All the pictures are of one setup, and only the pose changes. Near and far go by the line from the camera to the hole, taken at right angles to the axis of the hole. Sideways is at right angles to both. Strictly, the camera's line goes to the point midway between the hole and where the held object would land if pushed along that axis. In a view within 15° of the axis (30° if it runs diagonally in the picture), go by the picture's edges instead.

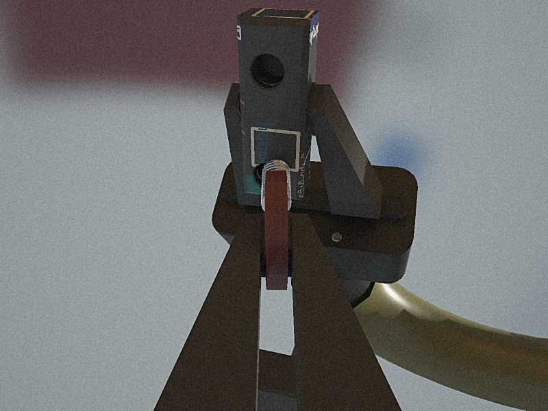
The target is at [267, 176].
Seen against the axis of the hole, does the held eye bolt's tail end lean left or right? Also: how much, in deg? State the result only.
15° right
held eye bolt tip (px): [276, 170]

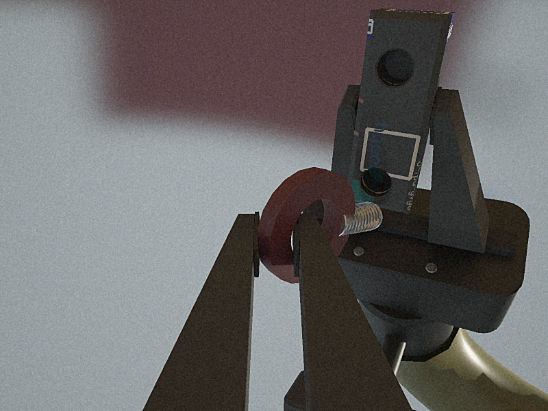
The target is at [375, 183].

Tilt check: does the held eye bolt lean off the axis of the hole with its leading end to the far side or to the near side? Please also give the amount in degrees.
5° to the far side

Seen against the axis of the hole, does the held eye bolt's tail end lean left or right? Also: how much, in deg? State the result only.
29° left
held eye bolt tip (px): [371, 215]

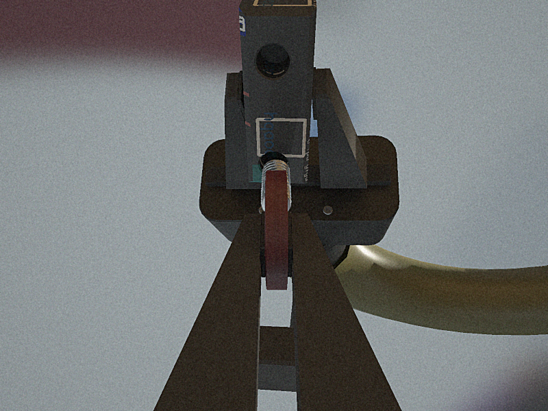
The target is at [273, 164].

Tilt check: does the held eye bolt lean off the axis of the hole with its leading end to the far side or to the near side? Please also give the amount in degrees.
0°

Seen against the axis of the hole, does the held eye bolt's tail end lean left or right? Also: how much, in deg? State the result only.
3° right
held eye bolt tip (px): [276, 170]

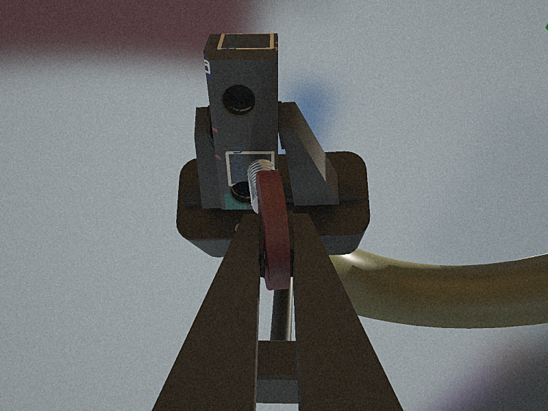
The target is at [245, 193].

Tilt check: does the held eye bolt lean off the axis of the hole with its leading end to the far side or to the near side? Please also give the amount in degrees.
1° to the far side

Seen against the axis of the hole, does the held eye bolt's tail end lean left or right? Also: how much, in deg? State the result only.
7° right
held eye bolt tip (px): [260, 169]

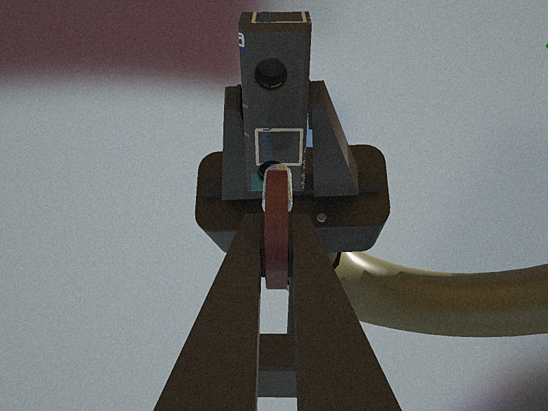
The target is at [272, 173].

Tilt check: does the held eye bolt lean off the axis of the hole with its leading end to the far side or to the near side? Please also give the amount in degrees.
2° to the far side

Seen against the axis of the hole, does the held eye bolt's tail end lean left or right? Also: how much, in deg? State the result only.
1° left
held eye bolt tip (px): [277, 174]
